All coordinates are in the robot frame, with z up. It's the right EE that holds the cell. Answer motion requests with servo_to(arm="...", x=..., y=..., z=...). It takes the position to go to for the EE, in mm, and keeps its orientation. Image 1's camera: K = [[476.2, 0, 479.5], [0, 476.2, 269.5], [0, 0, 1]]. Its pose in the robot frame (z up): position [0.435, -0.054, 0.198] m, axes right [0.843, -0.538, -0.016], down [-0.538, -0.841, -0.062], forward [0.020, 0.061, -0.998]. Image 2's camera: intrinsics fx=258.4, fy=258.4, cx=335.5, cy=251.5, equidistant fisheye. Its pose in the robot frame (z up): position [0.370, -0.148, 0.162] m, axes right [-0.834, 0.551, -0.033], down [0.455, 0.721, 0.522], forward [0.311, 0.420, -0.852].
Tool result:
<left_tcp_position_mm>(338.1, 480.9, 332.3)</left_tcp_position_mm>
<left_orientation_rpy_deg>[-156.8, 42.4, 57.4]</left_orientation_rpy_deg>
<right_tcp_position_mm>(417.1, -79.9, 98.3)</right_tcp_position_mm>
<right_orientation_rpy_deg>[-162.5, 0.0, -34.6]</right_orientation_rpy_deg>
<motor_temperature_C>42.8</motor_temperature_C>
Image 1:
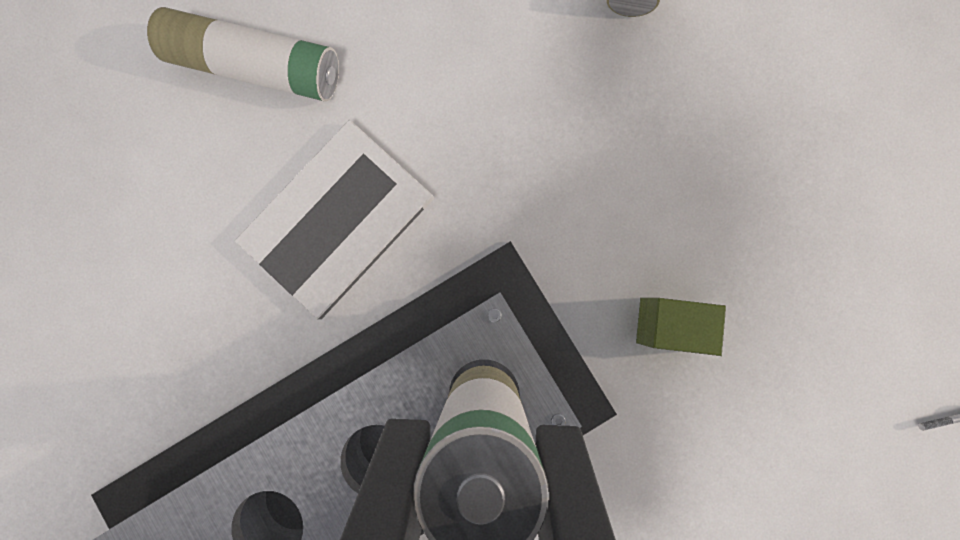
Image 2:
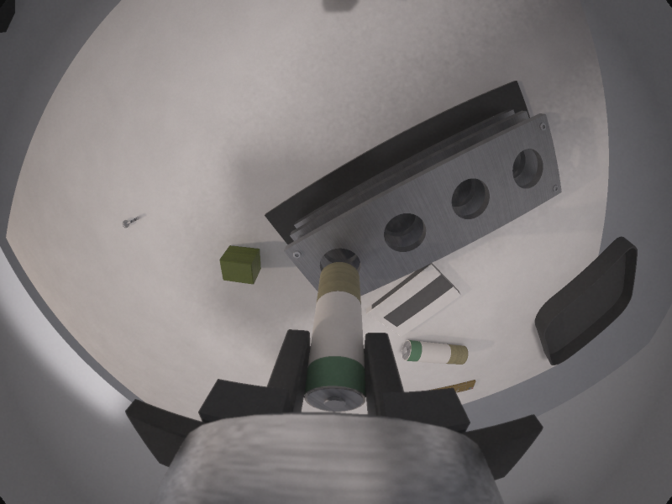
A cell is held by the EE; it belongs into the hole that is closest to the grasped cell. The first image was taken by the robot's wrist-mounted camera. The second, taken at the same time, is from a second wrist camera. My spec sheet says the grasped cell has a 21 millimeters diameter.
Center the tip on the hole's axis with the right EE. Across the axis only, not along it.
servo_to(arm="right", x=416.7, y=-80.3, z=98.3)

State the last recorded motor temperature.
42.8 C

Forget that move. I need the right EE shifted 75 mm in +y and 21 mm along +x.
servo_to(arm="right", x=438.1, y=-4.9, z=98.3)
